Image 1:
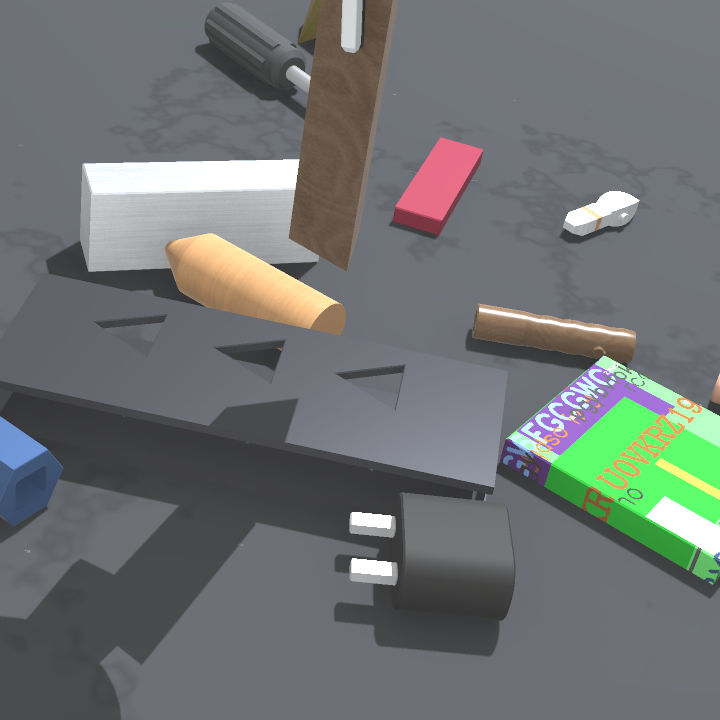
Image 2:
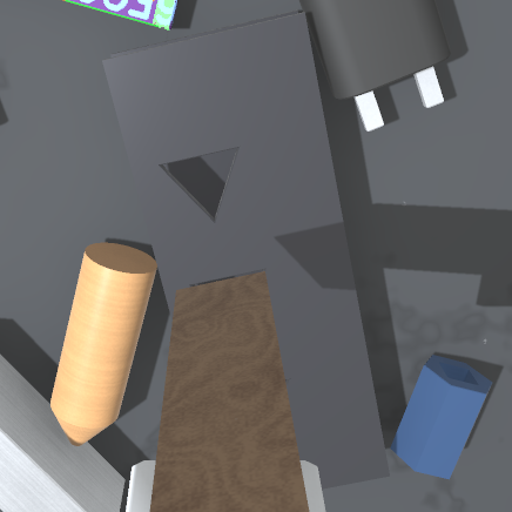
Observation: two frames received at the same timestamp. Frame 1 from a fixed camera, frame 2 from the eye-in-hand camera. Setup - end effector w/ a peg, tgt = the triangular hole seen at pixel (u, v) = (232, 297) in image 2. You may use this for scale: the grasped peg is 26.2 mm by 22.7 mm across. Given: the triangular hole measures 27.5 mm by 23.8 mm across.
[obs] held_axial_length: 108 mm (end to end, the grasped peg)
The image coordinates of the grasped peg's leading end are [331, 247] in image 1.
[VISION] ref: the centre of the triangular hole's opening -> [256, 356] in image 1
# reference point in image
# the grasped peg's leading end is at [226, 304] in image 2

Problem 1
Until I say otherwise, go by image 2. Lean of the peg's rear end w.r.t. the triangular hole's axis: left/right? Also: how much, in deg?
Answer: 0°

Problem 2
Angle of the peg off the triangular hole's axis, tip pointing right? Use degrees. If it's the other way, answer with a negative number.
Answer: 0

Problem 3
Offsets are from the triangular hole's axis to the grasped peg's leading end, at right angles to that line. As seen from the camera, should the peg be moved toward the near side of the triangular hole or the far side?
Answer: far

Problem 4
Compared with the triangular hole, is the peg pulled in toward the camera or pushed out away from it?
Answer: Pulled in

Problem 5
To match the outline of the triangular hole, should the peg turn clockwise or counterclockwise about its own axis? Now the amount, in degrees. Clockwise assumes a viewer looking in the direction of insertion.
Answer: 0°

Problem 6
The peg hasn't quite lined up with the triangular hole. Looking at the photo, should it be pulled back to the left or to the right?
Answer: It should be pulled back to the right.

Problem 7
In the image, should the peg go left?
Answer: No
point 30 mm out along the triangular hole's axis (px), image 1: [265, 289]
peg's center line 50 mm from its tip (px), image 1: [352, 116]
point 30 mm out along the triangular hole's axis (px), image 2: [235, 333]
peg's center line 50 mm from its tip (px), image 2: [230, 393]
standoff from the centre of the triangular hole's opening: 54 mm
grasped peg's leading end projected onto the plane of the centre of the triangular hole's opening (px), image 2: [223, 243]
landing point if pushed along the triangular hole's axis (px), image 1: [311, 370]
